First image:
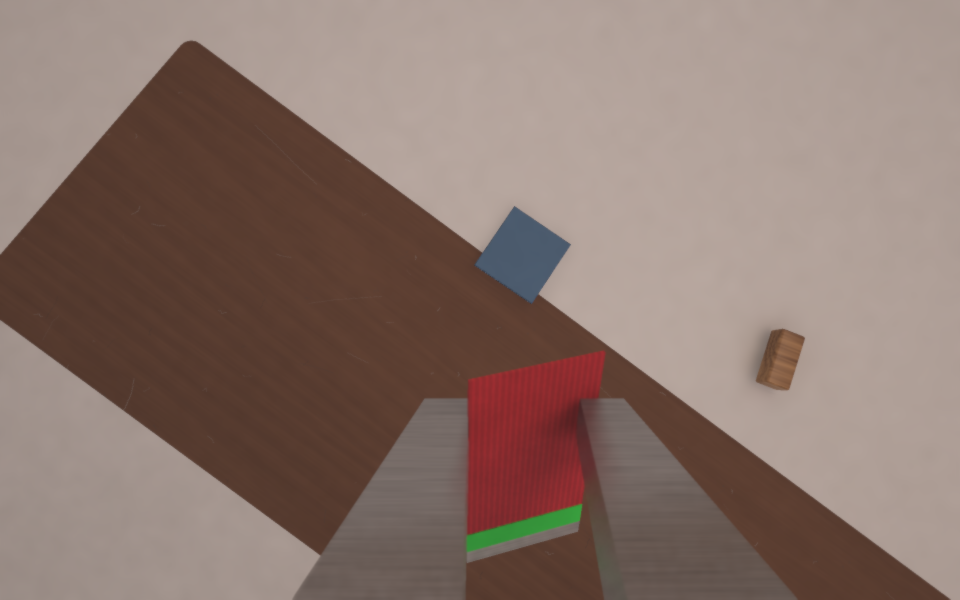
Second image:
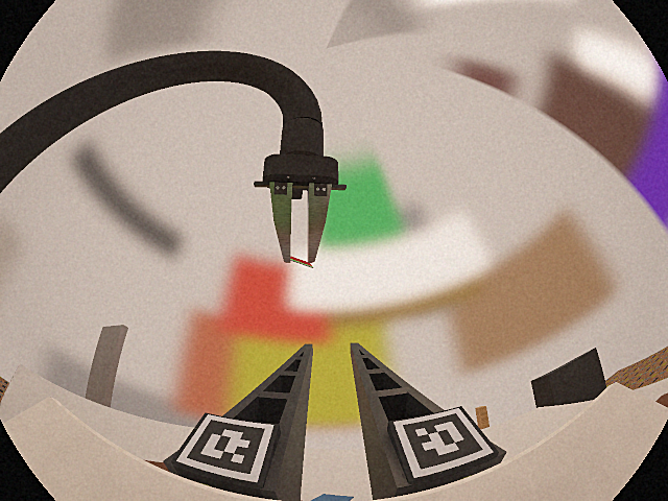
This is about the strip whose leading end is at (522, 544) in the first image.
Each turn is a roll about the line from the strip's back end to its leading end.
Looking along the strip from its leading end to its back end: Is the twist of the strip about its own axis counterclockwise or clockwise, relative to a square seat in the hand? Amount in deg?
19° clockwise
